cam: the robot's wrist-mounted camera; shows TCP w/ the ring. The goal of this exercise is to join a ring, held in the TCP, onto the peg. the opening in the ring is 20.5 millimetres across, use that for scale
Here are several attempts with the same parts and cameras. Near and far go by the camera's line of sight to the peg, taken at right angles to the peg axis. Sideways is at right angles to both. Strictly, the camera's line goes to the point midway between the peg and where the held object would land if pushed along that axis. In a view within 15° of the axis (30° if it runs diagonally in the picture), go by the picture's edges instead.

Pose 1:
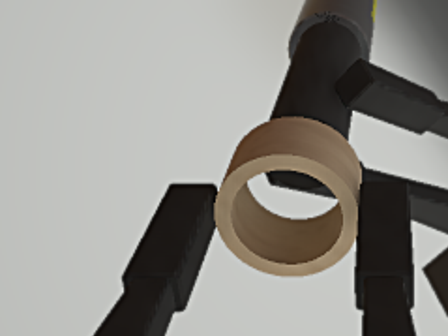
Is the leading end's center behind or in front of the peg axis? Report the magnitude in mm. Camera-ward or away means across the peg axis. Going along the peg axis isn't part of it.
3.7 mm behind
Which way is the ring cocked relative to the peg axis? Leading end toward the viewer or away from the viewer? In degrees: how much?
2° away
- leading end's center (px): [296, 176]
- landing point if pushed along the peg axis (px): [298, 168]

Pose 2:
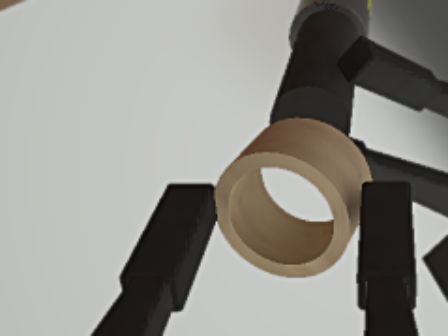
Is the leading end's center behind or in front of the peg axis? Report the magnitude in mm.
5.5 mm behind
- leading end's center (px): [309, 177]
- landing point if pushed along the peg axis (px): [314, 149]

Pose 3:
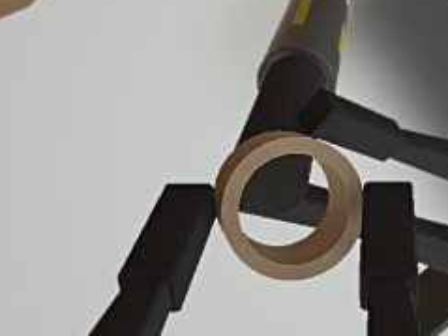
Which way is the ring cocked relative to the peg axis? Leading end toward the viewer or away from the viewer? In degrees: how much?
25° away
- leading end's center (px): [279, 196]
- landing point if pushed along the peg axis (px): [284, 179]

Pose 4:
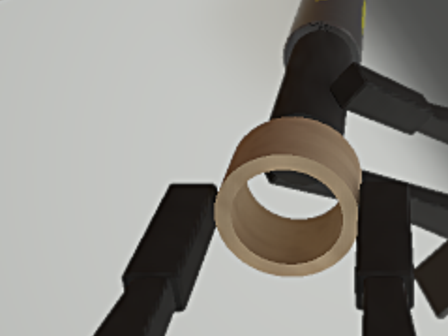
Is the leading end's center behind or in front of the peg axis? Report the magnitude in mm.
0.0 mm
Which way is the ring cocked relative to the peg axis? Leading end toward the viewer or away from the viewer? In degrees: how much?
0°
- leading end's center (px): [296, 176]
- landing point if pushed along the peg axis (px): [301, 150]

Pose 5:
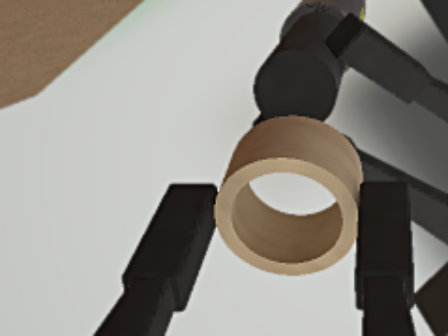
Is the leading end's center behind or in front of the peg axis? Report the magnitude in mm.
12.9 mm behind
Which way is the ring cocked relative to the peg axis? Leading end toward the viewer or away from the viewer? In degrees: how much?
11° toward
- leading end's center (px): [296, 173]
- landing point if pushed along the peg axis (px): [302, 157]

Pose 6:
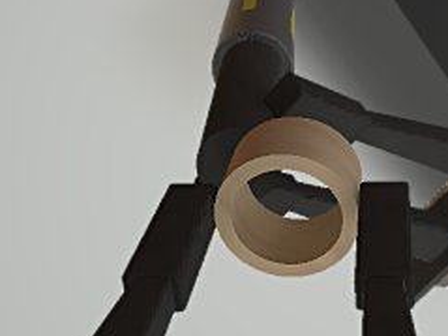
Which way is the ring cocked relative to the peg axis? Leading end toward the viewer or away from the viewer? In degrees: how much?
1° toward
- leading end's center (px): [296, 176]
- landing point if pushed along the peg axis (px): [296, 166]

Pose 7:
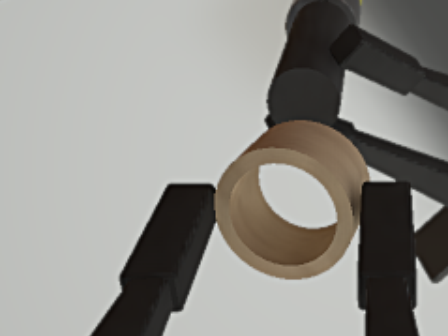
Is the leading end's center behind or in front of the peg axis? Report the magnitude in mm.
3.6 mm behind
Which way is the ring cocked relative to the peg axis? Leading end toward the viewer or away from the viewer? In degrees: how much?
4° away
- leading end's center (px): [307, 182]
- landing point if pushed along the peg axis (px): [318, 120]

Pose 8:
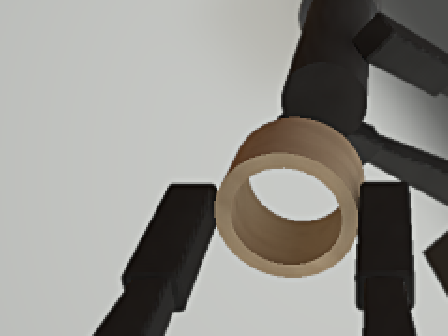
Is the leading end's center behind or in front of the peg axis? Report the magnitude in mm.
14.0 mm behind
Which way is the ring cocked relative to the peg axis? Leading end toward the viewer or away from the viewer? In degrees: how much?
1° away
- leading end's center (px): [299, 177]
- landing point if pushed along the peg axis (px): [302, 160]
